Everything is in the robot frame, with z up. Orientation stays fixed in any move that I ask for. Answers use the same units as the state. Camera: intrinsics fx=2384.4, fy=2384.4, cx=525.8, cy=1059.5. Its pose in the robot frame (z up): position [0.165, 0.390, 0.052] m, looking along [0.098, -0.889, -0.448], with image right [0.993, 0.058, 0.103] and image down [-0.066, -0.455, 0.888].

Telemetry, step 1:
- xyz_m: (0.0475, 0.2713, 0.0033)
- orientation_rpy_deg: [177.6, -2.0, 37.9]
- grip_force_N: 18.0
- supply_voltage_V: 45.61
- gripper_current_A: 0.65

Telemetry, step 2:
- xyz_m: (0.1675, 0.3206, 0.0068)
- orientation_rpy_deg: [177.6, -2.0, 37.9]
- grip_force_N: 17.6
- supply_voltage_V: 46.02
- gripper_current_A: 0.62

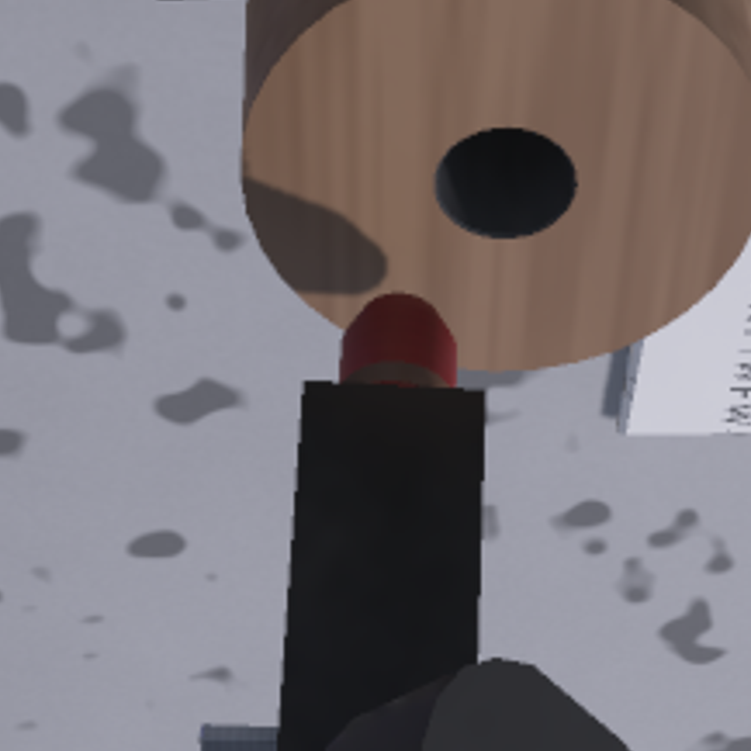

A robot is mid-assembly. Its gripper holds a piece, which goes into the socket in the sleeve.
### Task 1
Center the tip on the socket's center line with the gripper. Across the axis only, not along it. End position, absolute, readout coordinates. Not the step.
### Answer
(0.1712, 0.3257, 0.0071)

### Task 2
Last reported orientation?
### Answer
[177.6, -2.0, 37.9]

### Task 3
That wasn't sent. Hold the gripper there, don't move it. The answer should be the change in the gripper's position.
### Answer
(0.0000, 0.0000, 0.0000)
